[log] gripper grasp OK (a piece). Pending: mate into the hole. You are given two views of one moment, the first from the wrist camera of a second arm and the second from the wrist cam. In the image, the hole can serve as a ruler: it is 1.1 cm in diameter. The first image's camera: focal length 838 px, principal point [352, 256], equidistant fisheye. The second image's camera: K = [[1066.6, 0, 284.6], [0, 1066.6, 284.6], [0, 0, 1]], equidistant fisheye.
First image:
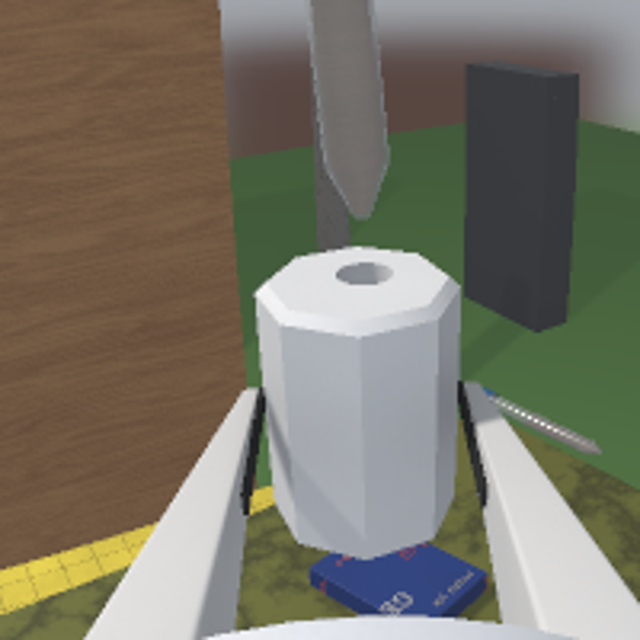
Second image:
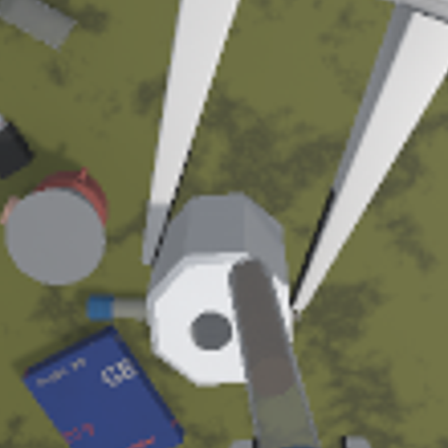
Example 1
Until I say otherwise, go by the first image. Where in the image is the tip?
[362, 217]
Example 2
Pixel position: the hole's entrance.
[364, 273]
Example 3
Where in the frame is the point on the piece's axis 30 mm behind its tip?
[341, 18]
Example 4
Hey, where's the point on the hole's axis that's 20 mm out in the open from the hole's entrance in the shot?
[361, 172]
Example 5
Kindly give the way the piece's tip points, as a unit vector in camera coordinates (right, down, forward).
[0.10, 0.91, 0.39]
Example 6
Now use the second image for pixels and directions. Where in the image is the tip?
[246, 264]
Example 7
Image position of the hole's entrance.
[211, 331]
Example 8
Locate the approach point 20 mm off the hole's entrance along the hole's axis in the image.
[209, 366]
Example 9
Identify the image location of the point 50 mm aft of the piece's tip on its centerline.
[268, 359]
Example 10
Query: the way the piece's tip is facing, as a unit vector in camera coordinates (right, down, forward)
[-0.11, -0.37, 0.92]
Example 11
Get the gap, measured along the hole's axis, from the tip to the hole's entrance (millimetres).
20.9 mm
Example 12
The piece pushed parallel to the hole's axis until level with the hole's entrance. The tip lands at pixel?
[246, 234]
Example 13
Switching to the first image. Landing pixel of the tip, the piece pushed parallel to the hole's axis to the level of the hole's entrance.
[366, 340]
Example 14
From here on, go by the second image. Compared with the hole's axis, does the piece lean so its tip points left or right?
left
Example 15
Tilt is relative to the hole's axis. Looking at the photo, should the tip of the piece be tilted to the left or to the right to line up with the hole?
To the right.
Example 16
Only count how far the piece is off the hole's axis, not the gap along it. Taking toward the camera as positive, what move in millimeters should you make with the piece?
-26.3 mm
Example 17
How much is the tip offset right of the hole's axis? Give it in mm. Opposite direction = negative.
8.0
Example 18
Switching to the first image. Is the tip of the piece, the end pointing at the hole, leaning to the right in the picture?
Yes
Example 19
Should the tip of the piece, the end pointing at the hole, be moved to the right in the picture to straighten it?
No
